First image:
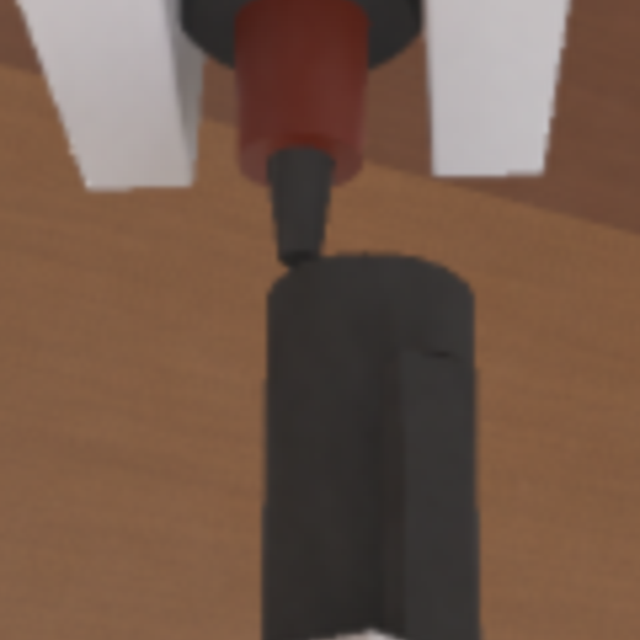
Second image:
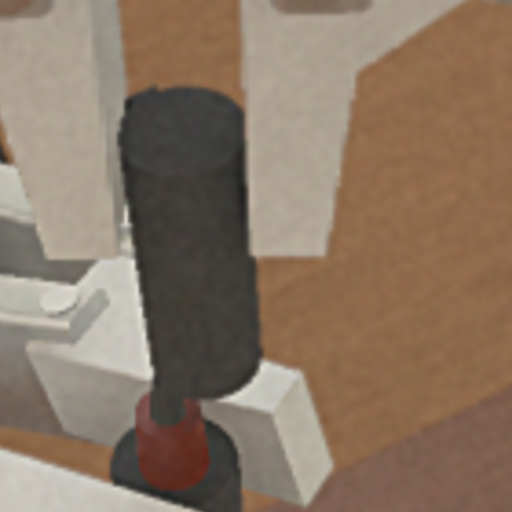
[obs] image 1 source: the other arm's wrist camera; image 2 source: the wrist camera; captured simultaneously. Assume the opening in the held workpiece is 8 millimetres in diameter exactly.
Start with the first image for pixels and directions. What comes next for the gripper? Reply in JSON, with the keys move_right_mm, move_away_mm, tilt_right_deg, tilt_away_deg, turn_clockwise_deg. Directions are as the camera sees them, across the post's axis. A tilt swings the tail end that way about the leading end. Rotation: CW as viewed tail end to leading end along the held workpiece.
{"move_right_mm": -3.6, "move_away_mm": -2.5, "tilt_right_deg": 1, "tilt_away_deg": 0, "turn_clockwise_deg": 0}
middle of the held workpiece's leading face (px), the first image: (371, 295)
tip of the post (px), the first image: (300, 260)
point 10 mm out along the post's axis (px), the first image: (300, 448)
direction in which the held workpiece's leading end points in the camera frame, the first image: [-0.05, -0.89, 0.45]
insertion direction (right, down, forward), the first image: [-0.07, -0.89, 0.44]
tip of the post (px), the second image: (163, 376)
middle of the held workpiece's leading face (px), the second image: (206, 357)
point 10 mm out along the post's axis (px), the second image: (154, 306)
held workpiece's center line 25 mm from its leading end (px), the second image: (186, 167)
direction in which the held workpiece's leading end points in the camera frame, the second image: [-0.03, 0.67, 0.74]
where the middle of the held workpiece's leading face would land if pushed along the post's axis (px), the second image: (207, 362)
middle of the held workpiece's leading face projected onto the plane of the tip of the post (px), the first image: (370, 281)
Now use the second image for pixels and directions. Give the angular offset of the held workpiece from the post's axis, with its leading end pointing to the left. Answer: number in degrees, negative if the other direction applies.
-1
